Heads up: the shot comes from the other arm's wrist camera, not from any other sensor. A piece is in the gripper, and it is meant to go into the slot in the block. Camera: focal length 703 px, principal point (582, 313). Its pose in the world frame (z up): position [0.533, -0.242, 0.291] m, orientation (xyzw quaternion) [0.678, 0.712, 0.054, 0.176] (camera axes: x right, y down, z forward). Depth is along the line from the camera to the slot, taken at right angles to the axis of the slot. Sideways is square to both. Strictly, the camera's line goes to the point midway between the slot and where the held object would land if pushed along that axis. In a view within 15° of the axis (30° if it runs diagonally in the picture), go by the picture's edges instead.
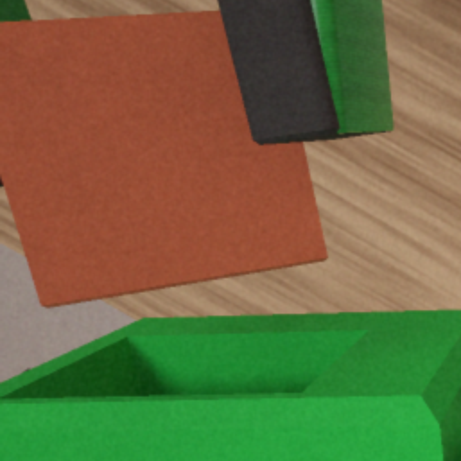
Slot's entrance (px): (203, 360)
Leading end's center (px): (203, 276)
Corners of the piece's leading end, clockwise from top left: (42, 309), (84, 291), (325, 251), (328, 260)
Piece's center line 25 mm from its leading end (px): (145, 51)
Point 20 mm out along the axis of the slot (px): (169, 199)
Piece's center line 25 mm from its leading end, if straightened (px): (157, 47)
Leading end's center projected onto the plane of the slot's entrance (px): (221, 368)
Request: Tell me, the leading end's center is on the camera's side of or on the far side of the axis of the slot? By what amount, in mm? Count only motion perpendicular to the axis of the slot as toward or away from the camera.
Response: Camera's side, 4.4 mm
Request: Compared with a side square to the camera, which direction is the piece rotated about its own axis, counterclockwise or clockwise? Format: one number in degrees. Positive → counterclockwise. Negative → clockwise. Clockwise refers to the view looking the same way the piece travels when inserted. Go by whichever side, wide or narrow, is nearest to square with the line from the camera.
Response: -8
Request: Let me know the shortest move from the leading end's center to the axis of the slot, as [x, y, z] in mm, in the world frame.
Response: [0.3, -4.2, -2.2]
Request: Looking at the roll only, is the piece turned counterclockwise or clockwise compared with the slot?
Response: Counterclockwise
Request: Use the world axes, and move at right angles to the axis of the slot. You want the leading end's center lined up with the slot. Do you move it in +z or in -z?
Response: -z
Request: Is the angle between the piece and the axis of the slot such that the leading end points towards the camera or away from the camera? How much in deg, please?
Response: Towards, 6°
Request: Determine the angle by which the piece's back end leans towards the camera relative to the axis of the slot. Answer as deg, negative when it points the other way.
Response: -6
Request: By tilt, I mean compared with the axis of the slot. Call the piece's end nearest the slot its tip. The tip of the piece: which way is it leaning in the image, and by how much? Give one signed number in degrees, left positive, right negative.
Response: -3°
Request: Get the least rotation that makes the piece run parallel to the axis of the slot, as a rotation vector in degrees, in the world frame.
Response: [0, 3, -6]
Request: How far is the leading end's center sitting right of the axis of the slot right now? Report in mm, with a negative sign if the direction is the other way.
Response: 1.8
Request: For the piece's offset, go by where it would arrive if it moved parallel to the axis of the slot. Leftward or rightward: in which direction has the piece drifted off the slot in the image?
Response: Rightward
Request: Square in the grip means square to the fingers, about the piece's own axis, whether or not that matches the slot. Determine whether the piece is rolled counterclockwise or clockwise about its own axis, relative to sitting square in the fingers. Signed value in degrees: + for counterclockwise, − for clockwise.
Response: 24
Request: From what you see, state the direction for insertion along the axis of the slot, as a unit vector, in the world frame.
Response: [1.00, 0.07, 0.03]
